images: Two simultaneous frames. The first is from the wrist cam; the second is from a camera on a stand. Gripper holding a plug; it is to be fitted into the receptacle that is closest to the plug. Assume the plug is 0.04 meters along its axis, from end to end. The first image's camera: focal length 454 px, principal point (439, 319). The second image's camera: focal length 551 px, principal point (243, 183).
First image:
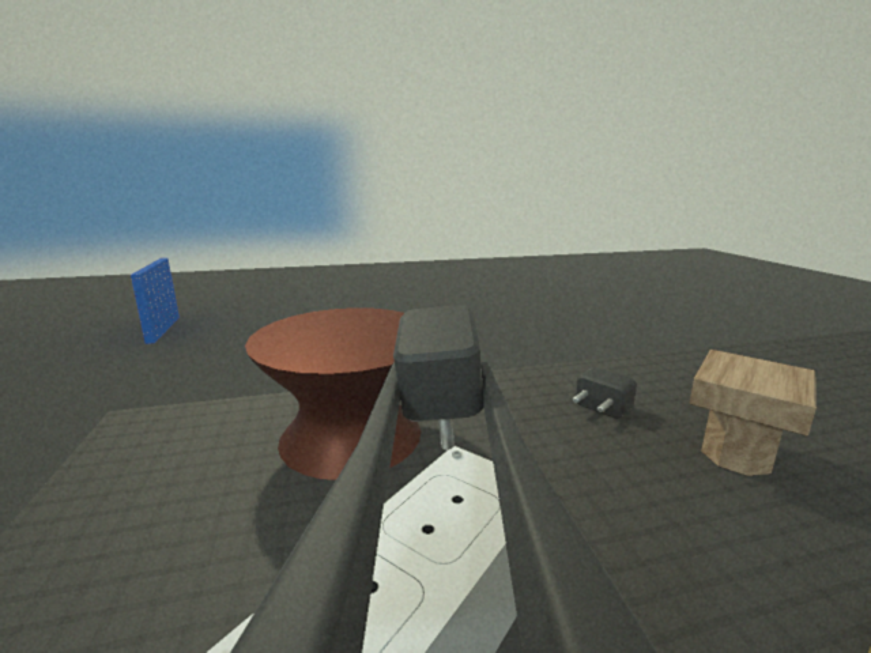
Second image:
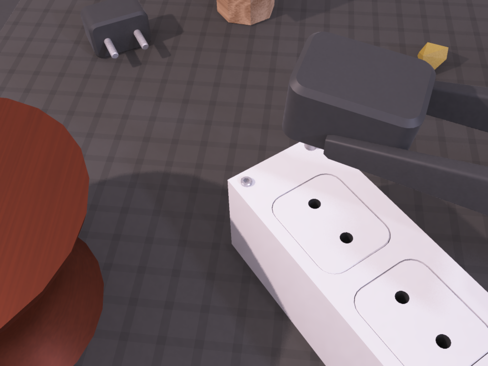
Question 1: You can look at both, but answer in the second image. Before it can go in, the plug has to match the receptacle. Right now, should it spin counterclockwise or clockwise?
clockwise
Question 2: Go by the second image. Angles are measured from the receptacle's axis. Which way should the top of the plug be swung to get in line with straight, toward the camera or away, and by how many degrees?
Away from the camera, 6°
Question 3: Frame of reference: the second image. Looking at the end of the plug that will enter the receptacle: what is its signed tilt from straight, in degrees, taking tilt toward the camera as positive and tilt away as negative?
-6°
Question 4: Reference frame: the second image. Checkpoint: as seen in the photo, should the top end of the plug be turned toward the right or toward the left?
left
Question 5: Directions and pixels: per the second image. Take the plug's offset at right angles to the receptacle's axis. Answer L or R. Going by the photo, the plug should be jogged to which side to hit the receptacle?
R
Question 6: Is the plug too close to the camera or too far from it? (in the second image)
Too far
